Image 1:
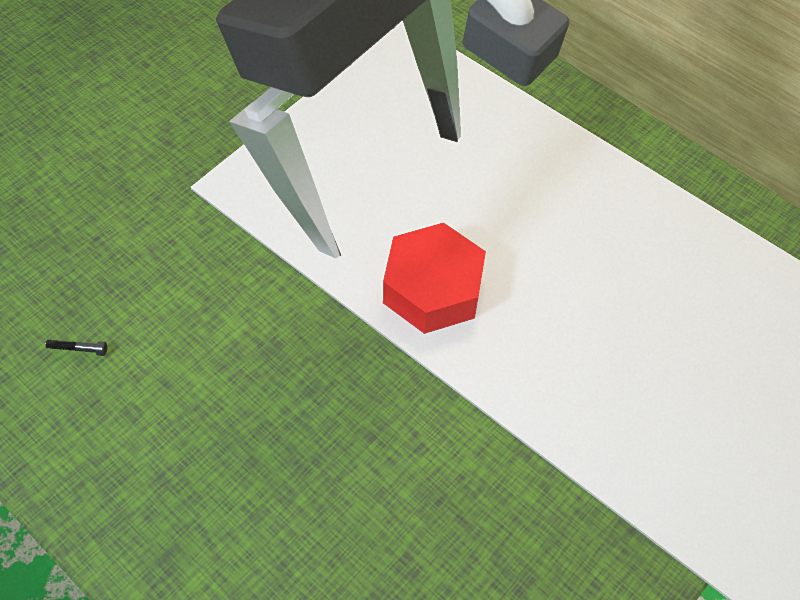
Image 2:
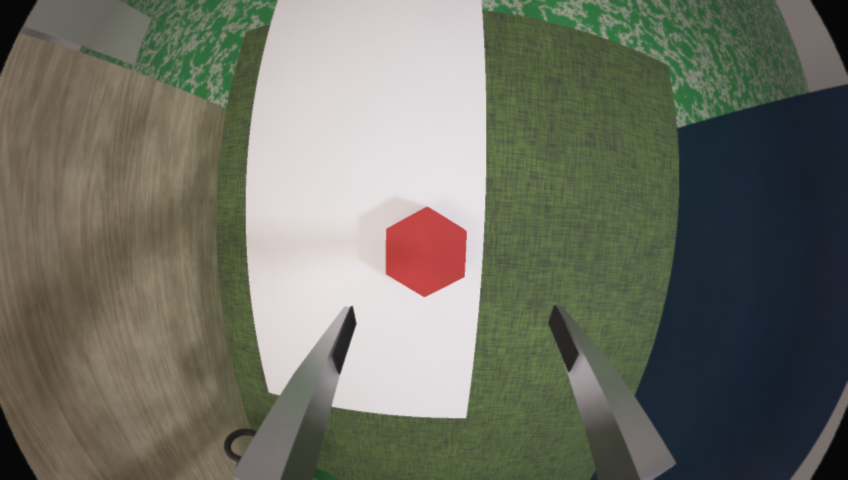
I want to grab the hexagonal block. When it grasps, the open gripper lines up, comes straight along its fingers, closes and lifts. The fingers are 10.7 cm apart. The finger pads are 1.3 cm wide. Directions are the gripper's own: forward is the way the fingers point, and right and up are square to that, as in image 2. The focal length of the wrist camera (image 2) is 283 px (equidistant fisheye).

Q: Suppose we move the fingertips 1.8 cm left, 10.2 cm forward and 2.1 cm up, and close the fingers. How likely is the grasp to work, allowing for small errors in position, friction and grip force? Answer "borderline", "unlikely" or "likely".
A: unlikely

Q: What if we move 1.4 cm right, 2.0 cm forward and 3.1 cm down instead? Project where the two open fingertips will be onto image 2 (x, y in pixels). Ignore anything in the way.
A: (390, 330) and (550, 328)

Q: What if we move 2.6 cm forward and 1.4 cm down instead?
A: (368, 303) and (533, 304)

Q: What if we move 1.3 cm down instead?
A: (358, 331) and (545, 331)

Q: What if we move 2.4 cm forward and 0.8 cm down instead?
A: (366, 299) and (536, 299)

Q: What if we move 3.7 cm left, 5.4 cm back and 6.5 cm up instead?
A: (188, 258) and (541, 266)

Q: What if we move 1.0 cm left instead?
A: (337, 313) and (533, 315)

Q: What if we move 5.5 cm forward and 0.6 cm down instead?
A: (374, 270) and (524, 270)

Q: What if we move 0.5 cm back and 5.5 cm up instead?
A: (334, 225) and (579, 226)
